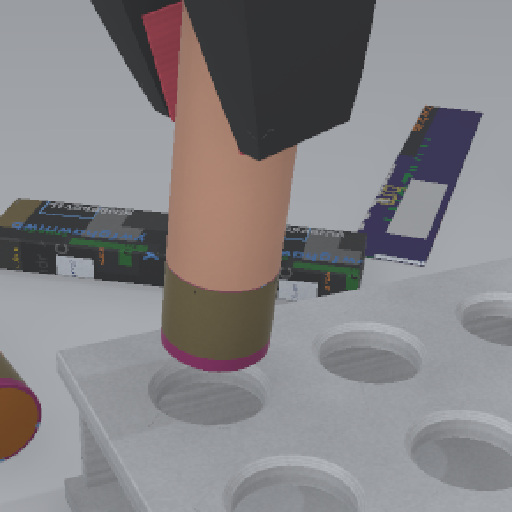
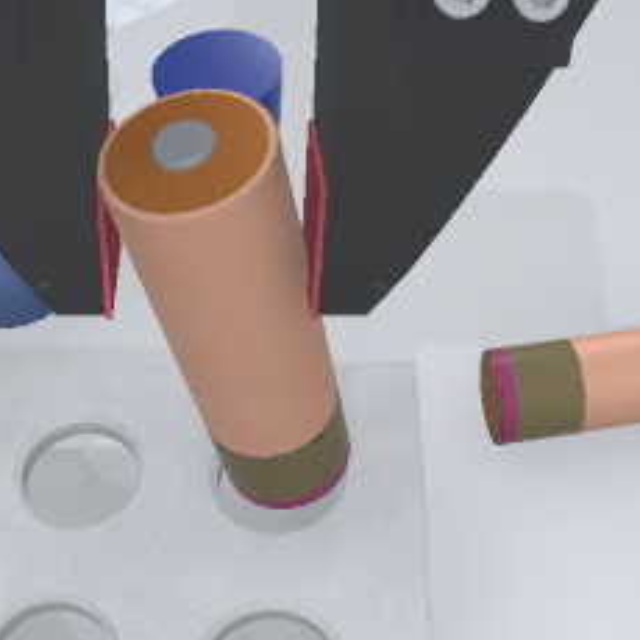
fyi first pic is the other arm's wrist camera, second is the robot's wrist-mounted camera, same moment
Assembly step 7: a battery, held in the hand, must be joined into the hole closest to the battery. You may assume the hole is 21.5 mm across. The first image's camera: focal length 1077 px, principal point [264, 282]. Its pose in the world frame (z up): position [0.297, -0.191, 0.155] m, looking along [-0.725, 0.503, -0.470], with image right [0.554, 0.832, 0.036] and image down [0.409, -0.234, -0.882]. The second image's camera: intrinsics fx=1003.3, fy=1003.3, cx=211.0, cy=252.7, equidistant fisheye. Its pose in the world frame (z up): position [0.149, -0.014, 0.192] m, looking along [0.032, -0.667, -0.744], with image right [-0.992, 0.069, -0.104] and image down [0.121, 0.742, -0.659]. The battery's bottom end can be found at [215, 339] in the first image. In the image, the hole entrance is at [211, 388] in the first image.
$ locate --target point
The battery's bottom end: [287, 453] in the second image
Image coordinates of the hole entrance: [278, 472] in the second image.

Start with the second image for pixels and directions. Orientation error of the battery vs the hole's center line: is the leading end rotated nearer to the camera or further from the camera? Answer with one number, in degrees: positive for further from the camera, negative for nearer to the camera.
1
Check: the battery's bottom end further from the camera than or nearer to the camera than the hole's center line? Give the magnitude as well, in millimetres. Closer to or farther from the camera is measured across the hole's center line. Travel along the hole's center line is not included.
nearer, 2 mm
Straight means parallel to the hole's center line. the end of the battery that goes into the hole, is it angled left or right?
right
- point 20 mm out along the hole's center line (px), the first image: [212, 298]
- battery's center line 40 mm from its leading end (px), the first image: [234, 152]
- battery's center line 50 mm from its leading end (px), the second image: [223, 262]
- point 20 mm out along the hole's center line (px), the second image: [271, 411]
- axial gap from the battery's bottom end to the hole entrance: 10 mm
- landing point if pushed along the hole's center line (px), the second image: [289, 480]
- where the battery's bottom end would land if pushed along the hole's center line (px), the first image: [214, 381]
